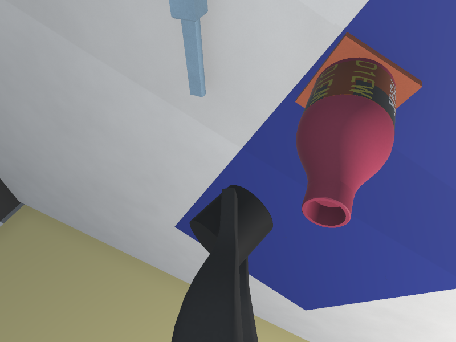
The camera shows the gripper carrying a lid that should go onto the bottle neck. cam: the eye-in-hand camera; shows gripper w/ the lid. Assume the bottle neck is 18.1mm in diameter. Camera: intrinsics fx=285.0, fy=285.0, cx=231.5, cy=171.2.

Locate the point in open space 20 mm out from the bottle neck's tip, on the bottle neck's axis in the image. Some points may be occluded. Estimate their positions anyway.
[314, 259]

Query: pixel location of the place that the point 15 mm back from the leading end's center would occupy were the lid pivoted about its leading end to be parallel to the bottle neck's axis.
[235, 239]

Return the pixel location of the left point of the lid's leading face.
[227, 191]

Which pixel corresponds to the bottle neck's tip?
[325, 213]

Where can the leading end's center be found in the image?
[249, 208]

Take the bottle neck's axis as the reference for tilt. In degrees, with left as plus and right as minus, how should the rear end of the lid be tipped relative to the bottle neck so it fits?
-19.8°

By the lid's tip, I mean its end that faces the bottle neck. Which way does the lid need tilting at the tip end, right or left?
Left

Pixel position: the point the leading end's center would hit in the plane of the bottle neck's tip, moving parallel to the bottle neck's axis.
[254, 196]

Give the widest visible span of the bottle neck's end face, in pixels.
50

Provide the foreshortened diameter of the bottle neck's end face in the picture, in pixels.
29

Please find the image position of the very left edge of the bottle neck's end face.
[301, 205]

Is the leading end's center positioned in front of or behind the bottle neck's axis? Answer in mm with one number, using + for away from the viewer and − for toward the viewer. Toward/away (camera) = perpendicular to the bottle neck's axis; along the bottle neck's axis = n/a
4.7

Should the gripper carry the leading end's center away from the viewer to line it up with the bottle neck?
No

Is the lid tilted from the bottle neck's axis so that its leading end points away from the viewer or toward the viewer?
Toward

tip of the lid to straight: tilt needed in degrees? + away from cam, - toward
+4.9°

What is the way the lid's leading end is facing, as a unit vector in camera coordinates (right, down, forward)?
[0.67, -0.59, 0.45]

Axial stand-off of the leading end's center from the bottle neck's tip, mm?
6.4 mm
